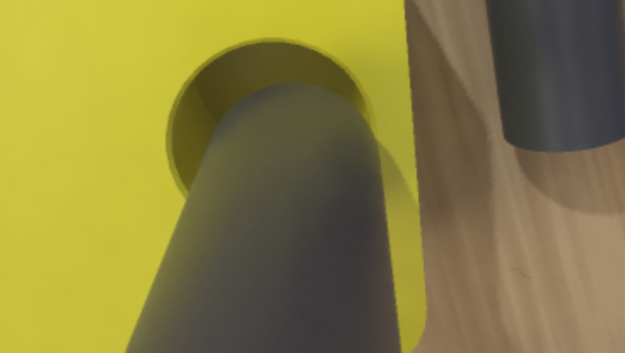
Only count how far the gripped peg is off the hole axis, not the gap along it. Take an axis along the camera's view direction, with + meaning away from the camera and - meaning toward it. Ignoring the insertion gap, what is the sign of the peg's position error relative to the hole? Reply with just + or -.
+
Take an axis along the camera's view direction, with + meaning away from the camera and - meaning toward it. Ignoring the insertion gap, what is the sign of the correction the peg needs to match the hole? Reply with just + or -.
-
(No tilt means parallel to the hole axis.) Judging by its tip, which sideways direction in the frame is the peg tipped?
Right
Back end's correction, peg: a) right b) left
a
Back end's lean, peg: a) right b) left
b
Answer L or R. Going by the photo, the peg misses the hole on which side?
R
